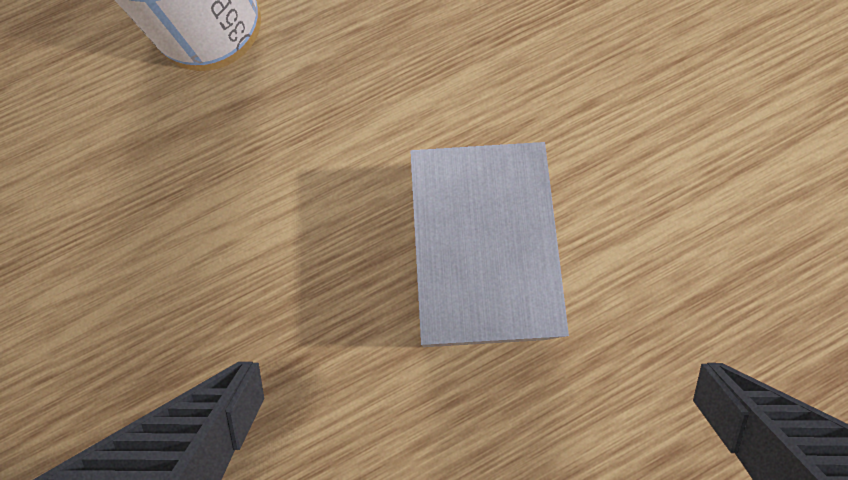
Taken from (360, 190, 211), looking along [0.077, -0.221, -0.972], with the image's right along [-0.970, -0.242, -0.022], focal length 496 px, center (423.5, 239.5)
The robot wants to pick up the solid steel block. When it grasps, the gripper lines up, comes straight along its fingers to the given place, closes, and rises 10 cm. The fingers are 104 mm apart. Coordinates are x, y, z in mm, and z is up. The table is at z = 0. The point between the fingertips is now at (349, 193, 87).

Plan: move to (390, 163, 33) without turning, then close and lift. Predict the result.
A finger hits the solid steel block on the way in.

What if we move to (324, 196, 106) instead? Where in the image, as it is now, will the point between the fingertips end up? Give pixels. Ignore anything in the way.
(605, 430)

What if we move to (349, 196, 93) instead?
(476, 394)
